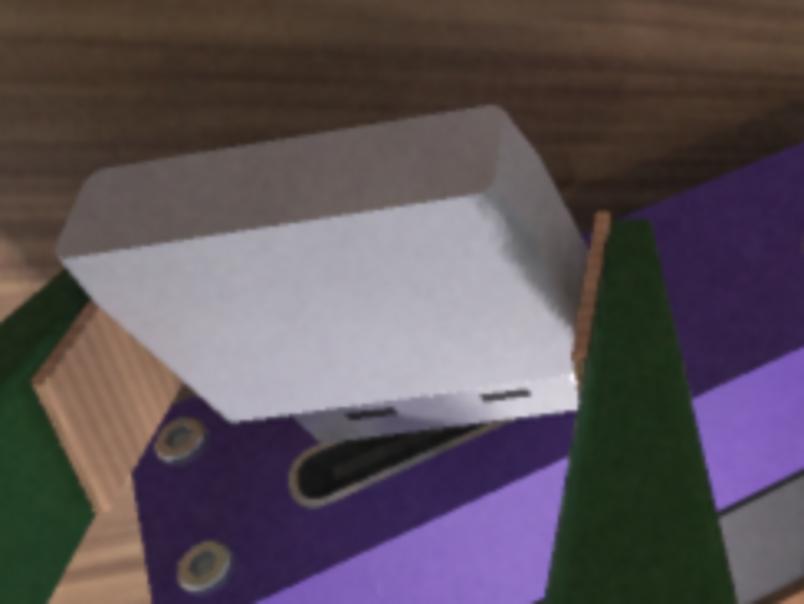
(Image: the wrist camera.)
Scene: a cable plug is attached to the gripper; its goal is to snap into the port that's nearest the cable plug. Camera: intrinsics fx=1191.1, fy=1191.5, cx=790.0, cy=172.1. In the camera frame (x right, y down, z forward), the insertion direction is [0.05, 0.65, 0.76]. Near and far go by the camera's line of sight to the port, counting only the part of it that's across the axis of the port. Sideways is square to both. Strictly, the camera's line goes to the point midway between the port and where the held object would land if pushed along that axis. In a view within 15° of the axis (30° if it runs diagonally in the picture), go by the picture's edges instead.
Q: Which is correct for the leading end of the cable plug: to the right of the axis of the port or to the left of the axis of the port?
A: Right
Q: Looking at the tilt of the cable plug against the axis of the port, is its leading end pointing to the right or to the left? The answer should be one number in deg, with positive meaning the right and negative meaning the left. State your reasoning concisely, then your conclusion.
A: Leading end at x=460, y=405
30 mm back along its center line: x=316, y=225
If it were straight, that would be at x=364, y=218
The difference has a component of 46.3 px to the left
At about 13.15 px/mm, that's 46.3 / 13.15 = 3.5 mm
Its rear end leans asin(3.5 / 30) = 7° that way, so its leading end points to the right
So: 7
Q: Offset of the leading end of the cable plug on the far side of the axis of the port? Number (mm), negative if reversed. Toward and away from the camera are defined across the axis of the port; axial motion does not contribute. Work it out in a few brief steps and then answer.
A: Leading end at x=460, y=405, port at x=447, y=418
Gap along the axis ≈ 5.7 mm
Pushed straight in, it lands at x=474, y=432
Its miss has a component of 25.6 px nearer to the camera
Scale that way ≈ 8.04 px/mm
Offset = 25.6 / 8.04 = 3.2 mm
So: -3.2
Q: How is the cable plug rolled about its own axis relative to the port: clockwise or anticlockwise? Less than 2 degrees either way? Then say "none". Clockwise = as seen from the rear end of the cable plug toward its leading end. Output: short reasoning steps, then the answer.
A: Across its leading end, its midline runs from x=316, y=424 to x=607, y=385
Matched to the port, that would run from x=316, y=481 to x=597, y=332
So it's rolled about 25° clockwise
So: Clockwise
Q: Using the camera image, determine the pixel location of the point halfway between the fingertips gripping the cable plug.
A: x=392, y=284
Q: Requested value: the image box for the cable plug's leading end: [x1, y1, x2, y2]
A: [316, 368, 606, 442]
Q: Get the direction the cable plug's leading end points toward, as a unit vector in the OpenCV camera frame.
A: [0.18, 0.63, 0.75]
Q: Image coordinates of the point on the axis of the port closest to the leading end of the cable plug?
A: x=432, y=390
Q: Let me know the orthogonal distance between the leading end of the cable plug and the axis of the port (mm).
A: 3.6 mm
